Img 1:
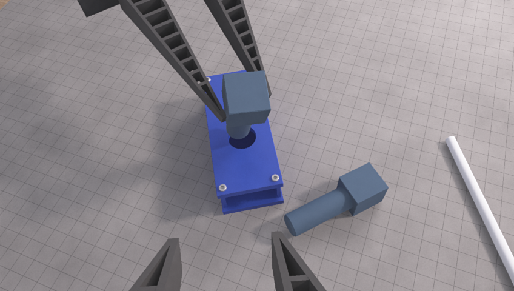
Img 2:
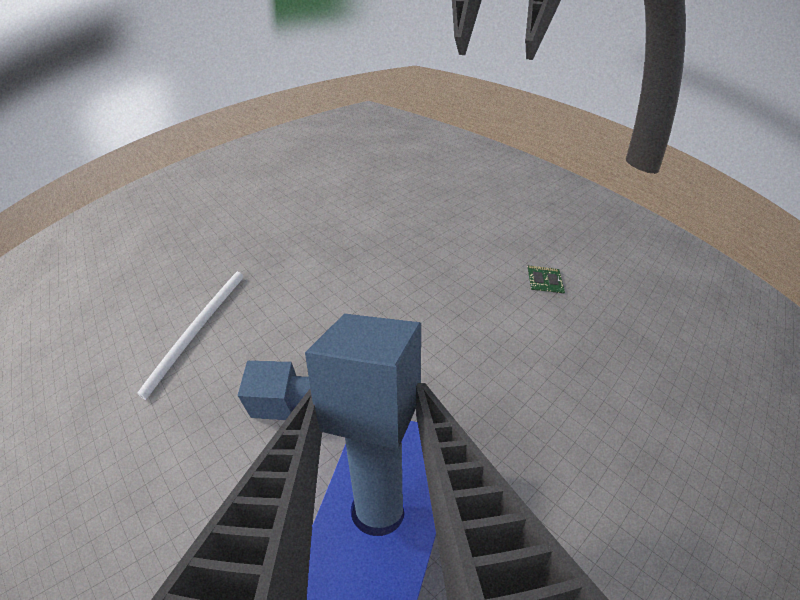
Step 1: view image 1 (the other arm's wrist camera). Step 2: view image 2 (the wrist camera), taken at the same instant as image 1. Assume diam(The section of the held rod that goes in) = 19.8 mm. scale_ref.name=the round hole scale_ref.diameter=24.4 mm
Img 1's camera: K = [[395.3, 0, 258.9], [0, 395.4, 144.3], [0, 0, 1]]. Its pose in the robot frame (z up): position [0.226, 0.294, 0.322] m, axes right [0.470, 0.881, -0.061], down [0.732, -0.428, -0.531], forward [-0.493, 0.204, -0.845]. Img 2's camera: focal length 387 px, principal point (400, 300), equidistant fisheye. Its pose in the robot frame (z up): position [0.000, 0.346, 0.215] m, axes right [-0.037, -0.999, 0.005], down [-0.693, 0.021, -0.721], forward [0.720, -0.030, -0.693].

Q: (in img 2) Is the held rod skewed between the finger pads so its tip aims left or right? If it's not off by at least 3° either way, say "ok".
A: ok

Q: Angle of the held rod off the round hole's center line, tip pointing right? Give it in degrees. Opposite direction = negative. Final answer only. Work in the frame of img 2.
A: +1

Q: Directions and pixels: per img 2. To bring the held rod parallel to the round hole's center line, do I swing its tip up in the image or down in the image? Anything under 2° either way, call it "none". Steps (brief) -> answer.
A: Tip at (379, 511)
50 mm back along its center line: (372, 425)
If it were straight, that would be at (373, 471)
The difference has a component of 49.9 px up in the image
At about 2.73 px/mm, that's 49.9 / 2.73 = 18.3 mm
Its upper end leans asin(18.3 / 50) = 21° that way, so its tip points down in the image
Answer: Up

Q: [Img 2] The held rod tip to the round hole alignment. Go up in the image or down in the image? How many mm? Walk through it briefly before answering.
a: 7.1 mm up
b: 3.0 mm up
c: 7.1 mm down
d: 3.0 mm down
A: Tip at (379, 511), round hole at (377, 510)
Gap along the axis ≈ 10.3 mm
Pushed straight in, it lands at (380, 517)
Its miss has a component of 6.1 px down in the image
Scale that way ≈ 2.06 px/mm
Offset = 6.1 / 2.06 = 3.0 mm
Answer: b

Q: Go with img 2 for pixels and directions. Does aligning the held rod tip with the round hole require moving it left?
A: Yes

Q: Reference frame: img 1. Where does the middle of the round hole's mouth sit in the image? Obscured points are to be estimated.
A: (241, 136)

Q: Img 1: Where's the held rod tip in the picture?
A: (237, 128)

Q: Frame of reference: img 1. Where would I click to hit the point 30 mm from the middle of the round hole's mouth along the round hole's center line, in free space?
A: (238, 116)

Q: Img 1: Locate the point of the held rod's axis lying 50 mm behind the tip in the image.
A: (242, 109)

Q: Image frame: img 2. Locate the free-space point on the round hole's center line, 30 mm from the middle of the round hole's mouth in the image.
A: (374, 491)

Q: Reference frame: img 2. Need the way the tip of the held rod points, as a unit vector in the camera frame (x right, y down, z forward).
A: [0.02, 0.92, 0.38]

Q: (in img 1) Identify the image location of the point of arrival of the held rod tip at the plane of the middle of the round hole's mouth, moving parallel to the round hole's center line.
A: (239, 135)

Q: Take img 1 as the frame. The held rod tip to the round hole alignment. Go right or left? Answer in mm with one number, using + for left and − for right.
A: -2.2

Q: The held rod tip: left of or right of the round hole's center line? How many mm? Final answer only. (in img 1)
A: Left, 2.2 mm
